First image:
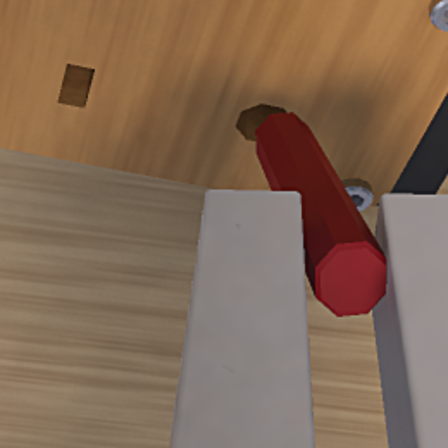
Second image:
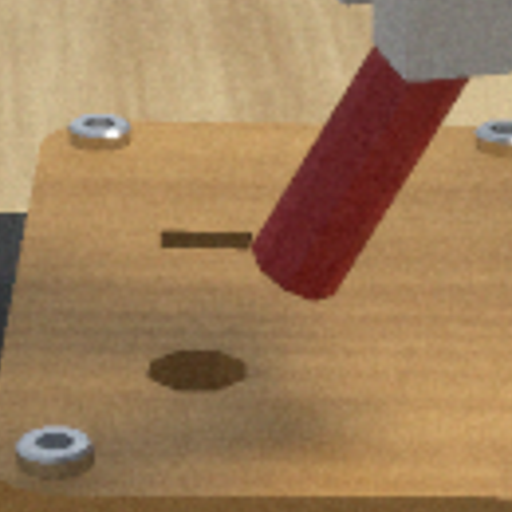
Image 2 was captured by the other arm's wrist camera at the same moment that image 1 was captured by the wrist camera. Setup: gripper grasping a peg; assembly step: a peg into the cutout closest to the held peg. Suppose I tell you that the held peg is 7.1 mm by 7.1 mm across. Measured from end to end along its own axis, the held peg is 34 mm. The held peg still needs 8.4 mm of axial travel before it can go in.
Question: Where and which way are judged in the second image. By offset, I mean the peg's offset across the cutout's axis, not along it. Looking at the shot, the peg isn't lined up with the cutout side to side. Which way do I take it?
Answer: Left
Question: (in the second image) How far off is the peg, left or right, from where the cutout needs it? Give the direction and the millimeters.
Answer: 7.4 mm right
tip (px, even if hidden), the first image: (281, 138)
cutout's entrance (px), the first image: (264, 124)
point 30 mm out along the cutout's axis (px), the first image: (269, 334)
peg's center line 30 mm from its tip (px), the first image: (343, 261)
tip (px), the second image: (289, 275)
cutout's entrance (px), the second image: (197, 370)
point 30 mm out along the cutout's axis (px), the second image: (191, 10)
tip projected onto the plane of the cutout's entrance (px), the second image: (290, 371)
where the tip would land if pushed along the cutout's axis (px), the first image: (279, 89)
